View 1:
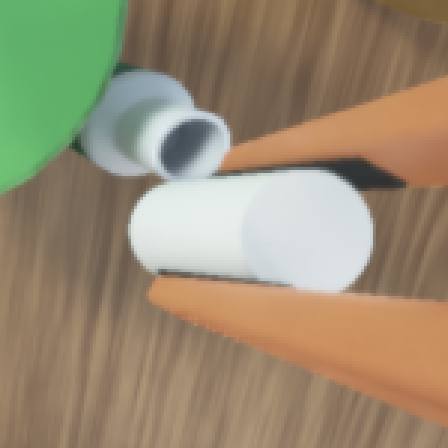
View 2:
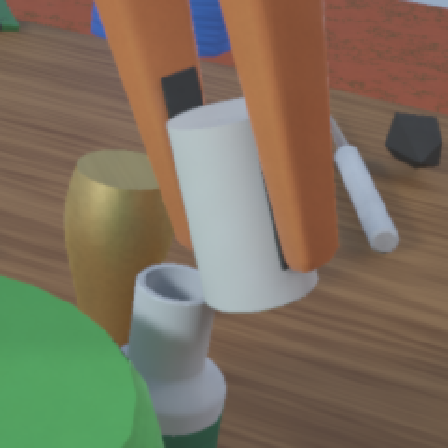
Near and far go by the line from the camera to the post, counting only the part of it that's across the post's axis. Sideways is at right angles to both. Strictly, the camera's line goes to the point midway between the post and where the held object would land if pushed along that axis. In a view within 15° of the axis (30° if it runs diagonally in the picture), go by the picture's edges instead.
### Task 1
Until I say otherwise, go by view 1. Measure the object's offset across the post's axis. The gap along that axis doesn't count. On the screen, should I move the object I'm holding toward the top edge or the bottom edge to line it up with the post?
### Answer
top
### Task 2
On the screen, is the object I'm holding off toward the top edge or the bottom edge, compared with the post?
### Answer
bottom
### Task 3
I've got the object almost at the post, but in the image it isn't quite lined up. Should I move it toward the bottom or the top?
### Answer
top
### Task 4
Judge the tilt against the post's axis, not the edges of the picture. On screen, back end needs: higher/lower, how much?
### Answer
Lower, 19°
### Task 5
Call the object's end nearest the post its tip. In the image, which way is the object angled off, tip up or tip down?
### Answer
Tip down
